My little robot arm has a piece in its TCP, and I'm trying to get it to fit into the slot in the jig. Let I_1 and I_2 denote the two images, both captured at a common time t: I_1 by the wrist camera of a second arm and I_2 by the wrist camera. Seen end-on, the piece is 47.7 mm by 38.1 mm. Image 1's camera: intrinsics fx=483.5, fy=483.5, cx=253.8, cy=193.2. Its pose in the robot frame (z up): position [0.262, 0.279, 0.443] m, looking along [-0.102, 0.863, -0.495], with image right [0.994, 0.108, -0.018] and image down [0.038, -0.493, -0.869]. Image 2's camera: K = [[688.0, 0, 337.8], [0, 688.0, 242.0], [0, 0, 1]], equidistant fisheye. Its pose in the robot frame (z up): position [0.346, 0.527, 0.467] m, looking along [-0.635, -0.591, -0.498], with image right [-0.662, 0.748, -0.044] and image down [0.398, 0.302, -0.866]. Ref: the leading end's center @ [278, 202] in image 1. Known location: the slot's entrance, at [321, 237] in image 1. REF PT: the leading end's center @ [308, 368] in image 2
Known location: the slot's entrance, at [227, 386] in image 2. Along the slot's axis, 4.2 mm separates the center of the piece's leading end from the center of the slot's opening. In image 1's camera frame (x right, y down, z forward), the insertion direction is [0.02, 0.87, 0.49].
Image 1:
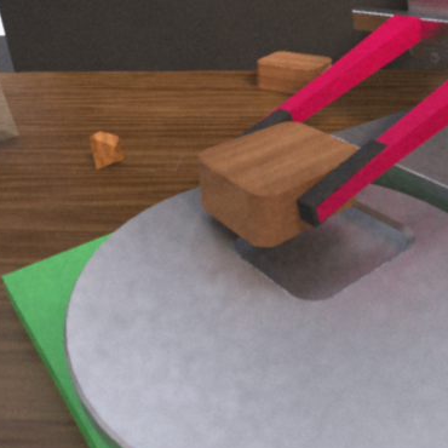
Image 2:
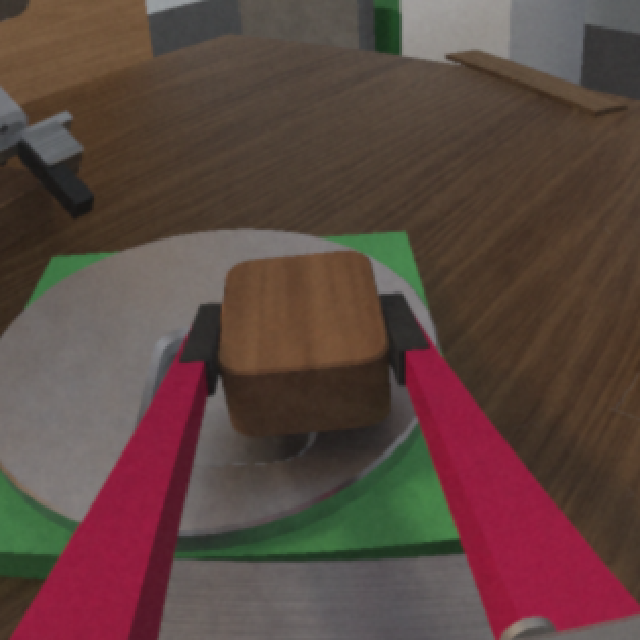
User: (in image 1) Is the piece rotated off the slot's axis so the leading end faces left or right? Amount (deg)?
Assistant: Left, 1°
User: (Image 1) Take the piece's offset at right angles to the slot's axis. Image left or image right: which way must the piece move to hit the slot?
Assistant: Image right
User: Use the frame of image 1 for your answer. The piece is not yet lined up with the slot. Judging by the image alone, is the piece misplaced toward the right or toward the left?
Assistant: Toward the left
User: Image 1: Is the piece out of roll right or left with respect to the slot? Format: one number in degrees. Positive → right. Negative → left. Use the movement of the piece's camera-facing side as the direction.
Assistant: 1
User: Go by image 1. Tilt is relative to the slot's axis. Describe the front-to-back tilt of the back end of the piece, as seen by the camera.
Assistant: Leaning toward the camera
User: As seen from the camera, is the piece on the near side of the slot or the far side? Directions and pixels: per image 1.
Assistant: far
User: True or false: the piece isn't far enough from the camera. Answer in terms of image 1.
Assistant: False
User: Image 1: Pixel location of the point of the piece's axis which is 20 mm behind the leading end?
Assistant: [280, 152]
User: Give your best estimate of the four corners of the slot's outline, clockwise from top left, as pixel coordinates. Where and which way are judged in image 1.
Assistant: [223, 239], [329, 190], [420, 236], [311, 304]
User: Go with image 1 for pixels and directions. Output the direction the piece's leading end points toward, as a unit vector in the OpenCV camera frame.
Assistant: [0.01, 0.85, 0.52]
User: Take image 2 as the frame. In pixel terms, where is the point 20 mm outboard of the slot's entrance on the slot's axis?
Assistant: [216, 325]
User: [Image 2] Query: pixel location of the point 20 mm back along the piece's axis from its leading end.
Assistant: [299, 304]
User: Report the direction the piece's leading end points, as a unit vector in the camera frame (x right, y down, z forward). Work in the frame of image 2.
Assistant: [0.07, 0.87, 0.49]
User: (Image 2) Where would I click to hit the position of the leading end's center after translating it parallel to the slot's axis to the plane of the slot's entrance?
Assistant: [309, 380]
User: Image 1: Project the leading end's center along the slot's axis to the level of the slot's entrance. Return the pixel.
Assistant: [278, 212]
